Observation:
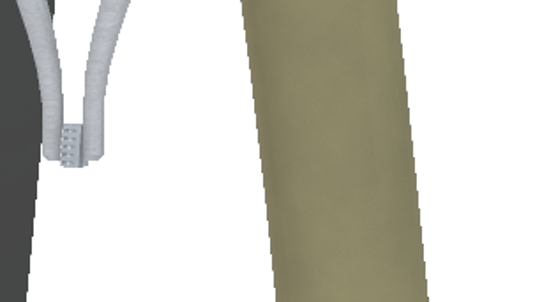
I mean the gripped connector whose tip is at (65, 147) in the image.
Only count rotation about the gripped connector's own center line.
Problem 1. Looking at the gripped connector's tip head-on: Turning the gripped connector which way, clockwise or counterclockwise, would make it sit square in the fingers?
counterclockwise
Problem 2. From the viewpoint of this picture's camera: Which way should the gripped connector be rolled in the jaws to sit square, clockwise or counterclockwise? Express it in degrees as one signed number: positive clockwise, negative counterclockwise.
-5
